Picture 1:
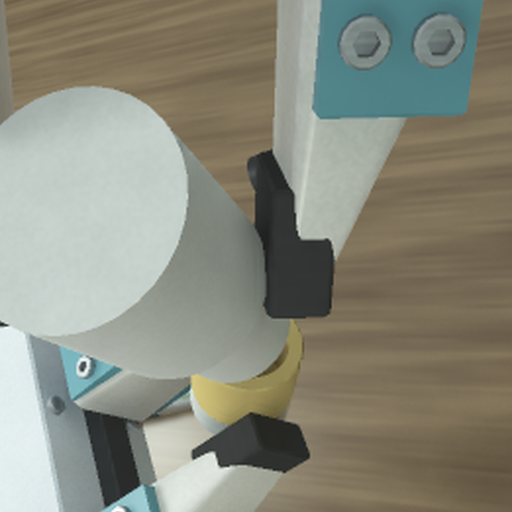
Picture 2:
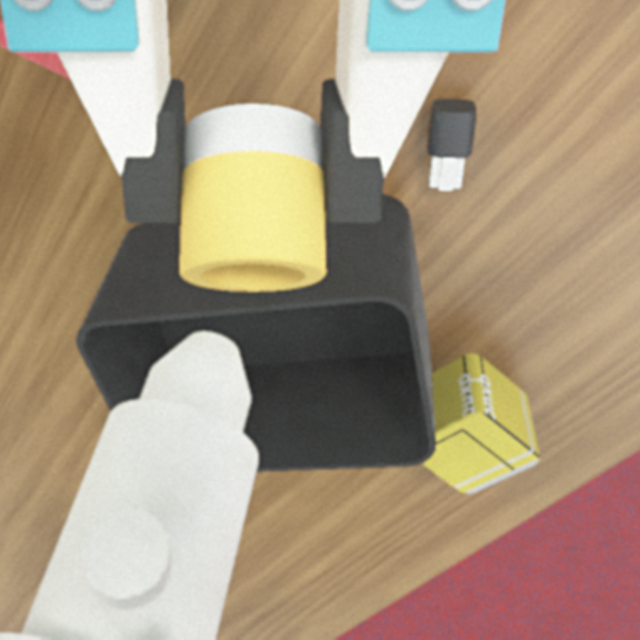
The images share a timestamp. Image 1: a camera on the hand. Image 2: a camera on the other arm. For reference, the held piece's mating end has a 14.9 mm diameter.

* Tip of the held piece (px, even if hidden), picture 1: x=254, y=339
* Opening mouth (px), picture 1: x=248, y=342
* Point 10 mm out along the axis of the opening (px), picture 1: x=252, y=315
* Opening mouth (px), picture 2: x=252, y=276
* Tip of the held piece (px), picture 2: x=212, y=347
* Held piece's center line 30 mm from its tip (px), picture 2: x=148, y=548
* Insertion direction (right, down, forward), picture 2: [0.00, -0.96, 0.28]
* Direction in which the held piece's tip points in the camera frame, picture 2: [0.23, -0.72, 0.66]
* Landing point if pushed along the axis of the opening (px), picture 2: x=213, y=274
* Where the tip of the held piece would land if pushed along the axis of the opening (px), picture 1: x=249, y=368

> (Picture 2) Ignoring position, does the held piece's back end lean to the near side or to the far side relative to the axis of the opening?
Near side

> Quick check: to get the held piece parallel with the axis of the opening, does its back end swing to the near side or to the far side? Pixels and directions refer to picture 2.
Far side

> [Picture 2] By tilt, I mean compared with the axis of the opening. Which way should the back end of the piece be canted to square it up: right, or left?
It should be canted right.

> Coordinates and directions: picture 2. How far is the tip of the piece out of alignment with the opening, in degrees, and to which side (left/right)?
13.9 degrees, right

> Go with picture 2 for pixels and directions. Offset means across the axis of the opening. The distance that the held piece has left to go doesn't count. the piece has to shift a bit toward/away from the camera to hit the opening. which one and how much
away, 1 mm

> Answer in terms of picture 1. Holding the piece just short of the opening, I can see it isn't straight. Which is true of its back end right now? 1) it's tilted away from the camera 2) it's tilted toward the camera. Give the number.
2

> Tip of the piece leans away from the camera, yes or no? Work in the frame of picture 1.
Yes
